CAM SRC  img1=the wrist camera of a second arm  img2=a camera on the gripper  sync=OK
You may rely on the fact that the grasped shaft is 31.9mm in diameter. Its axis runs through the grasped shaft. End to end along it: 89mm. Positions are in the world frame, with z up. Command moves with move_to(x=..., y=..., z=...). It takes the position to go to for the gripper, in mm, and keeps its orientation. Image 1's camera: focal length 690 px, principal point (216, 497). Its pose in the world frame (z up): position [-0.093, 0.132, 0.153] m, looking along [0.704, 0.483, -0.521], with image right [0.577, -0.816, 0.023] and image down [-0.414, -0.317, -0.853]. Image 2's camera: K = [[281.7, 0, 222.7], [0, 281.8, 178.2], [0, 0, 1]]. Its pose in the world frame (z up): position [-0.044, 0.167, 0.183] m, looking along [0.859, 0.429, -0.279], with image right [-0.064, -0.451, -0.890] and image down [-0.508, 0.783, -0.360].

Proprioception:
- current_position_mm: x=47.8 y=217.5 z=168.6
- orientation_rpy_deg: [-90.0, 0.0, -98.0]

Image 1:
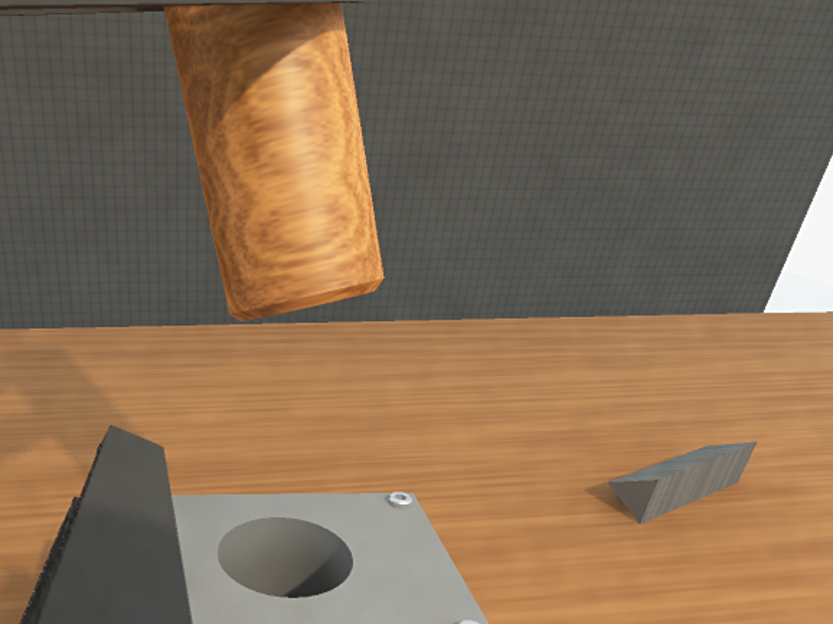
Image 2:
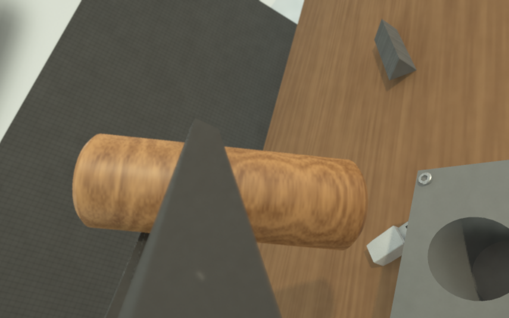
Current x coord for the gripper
47.8
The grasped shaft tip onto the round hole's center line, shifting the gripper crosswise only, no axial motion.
move_to(x=43.4, y=215.0, z=168.6)
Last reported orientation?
[-90.0, 0.0, -98.0]
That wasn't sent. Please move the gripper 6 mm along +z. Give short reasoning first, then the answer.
Now at x=47.8 y=217.5 z=168.6
Move by x=0.0 y=0.0 z=6.0
x: 47.8 + 0.0 = 47.8
y: 217.5 + 0.0 = 217.5
z: 168.6 + 6.0 = 174.6
Answer: move_to(x=47.8, y=217.5, z=174.6)
